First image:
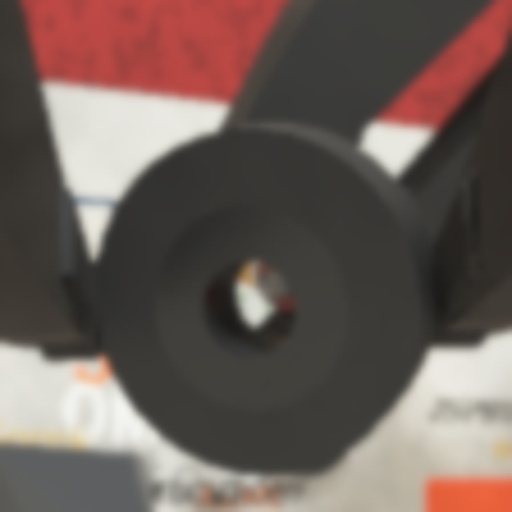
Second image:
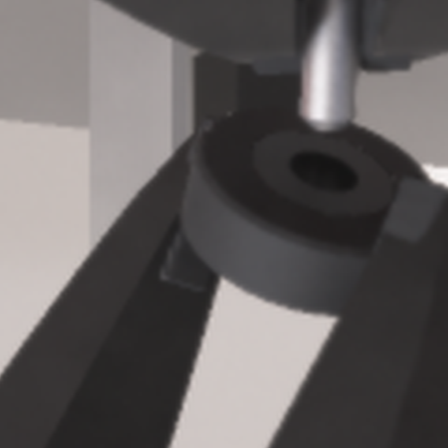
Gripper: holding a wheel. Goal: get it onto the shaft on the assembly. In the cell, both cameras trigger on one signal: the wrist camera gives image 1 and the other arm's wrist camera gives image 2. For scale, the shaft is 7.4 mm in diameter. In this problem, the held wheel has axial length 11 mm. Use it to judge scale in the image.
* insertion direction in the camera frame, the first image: [-0.02, -0.34, 0.94]
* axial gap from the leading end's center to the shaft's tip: 6.3 mm
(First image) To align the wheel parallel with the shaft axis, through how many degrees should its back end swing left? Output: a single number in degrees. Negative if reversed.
-21
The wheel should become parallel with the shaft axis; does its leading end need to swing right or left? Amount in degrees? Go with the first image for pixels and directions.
21° left
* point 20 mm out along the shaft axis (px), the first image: (300, 306)
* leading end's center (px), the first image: (280, 293)
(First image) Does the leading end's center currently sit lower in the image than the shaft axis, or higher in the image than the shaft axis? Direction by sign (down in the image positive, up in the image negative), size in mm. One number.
0.7
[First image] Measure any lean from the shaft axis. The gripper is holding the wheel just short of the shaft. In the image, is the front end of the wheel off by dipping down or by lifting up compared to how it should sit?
up
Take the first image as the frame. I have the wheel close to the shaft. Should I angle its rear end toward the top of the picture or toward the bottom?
Top
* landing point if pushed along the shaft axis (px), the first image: (277, 286)
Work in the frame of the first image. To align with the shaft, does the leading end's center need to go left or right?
right
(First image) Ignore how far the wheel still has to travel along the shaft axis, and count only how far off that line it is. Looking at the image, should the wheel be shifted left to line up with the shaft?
No
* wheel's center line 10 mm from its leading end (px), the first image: (250, 309)
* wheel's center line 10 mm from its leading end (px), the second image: (304, 229)
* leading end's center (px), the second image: (323, 171)
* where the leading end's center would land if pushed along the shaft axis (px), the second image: (326, 125)
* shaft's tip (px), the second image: (328, 127)
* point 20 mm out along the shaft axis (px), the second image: (321, 269)
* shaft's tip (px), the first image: (287, 279)
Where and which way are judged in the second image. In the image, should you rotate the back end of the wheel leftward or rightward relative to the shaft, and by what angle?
Rightward, 13°
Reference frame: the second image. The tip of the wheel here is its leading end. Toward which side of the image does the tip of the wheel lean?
Right
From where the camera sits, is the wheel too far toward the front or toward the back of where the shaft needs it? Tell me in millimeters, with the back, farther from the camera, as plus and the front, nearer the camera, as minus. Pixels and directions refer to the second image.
+1.3 mm
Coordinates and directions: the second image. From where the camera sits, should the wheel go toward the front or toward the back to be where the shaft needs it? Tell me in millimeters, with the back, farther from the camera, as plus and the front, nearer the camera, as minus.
-1.3 mm
